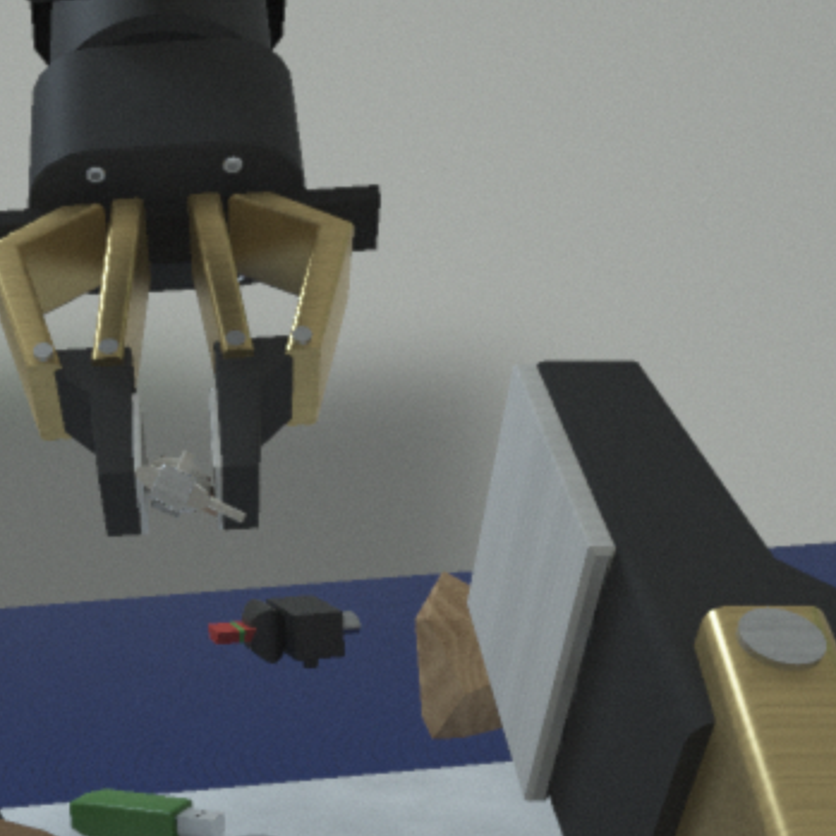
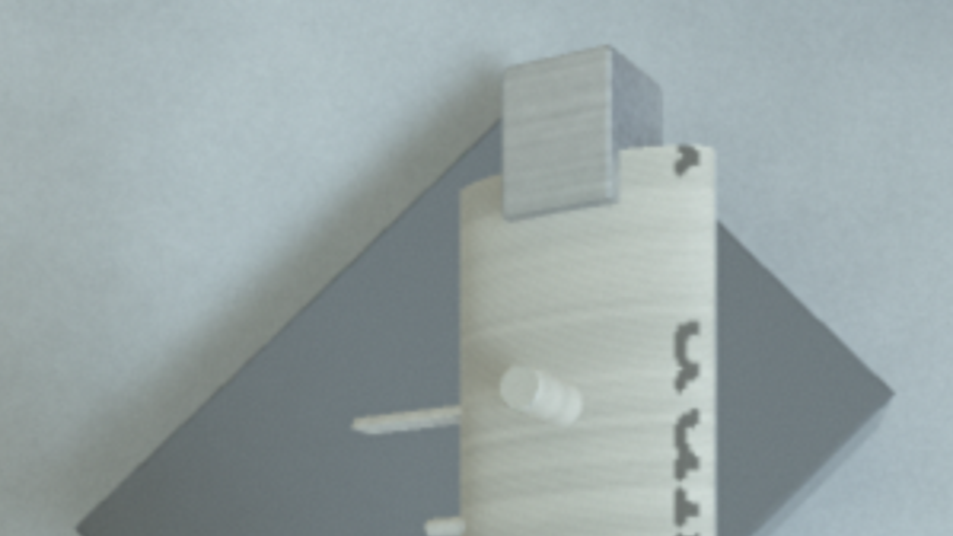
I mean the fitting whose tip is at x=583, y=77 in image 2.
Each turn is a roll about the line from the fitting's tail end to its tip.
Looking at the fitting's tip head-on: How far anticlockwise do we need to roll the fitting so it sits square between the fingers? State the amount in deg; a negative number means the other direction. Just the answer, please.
+28

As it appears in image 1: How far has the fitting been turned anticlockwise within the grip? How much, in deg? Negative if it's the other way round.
-28

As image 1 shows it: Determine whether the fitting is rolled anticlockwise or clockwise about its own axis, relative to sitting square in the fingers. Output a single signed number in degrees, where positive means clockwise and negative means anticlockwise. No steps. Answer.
+28

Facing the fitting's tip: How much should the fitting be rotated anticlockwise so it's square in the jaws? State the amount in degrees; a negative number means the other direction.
+28

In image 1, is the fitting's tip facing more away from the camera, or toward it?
toward

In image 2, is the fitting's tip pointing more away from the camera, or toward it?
away
